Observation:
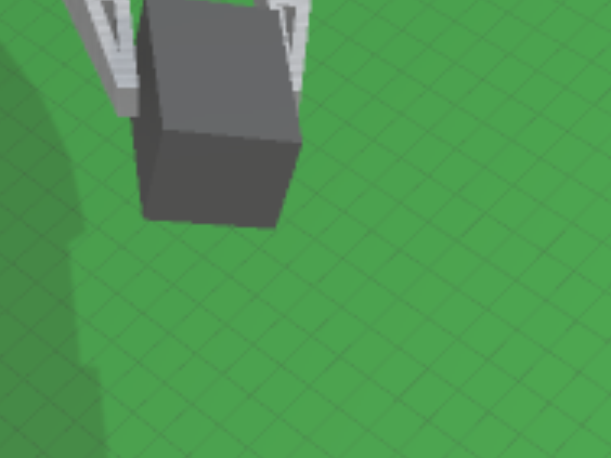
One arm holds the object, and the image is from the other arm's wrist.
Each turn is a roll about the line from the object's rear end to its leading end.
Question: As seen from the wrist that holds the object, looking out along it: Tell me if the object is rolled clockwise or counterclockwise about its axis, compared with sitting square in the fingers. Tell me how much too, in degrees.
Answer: 8° counterclockwise
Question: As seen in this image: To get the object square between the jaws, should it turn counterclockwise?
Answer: Yes
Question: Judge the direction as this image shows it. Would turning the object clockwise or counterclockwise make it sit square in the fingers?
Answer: Counterclockwise
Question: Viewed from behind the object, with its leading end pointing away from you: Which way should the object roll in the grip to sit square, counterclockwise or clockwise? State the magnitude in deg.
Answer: 8° clockwise
